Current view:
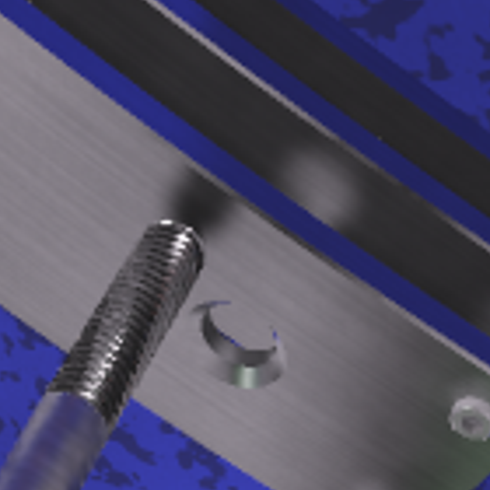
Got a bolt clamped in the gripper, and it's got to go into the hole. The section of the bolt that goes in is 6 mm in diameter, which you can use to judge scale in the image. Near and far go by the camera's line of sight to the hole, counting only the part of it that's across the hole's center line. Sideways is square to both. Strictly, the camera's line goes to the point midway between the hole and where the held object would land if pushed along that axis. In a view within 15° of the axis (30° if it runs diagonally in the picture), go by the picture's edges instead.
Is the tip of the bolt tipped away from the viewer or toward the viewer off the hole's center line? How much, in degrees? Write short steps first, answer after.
Tip at [175, 246]
20 mm back along its center line: [80, 409]
If it were straight, that would be at [80, 409]
The difference has a component of 0.0 px away from the viewer
At about 8.06 px/mm, that's 0.0 / 8.06 = 0.0 mm
Its rear end leans asin(0.0 / 20) = 0° that way
Answer: 0 degrees
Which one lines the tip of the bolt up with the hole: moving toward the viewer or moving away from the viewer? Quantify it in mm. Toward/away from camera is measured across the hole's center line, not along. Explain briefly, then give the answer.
Tip at [175, 246], hole at [233, 345]
Gap along the axis ≈ 2.3 mm
Pushed straight in, it lands at [185, 229]
Its miss has a component of 74.8 px toward the viewer
Scale that way ≈ 7.87 px/mm
Offset = 74.8 / 7.87 = 9.5 mm
Answer: 9.5 mm away
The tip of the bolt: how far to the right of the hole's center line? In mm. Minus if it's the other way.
-8.6
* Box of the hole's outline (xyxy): [195, 314, 271, 376]
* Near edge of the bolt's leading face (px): [187, 224]
